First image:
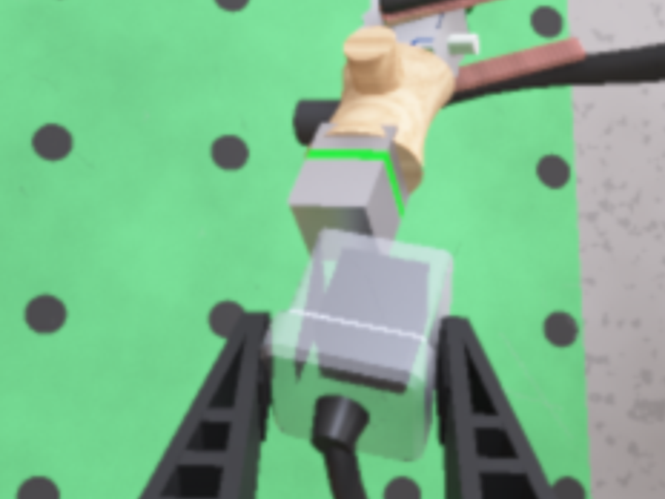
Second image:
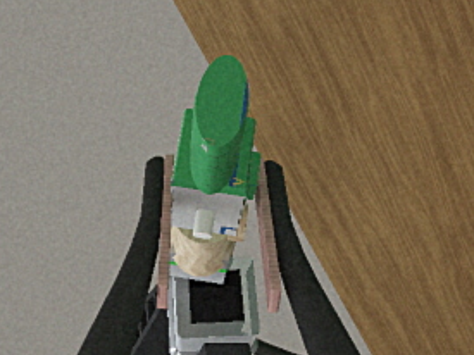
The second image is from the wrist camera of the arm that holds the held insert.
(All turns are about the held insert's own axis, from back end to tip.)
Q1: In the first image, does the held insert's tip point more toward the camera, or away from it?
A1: Toward

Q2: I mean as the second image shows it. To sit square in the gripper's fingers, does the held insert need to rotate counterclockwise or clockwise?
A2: Counterclockwise
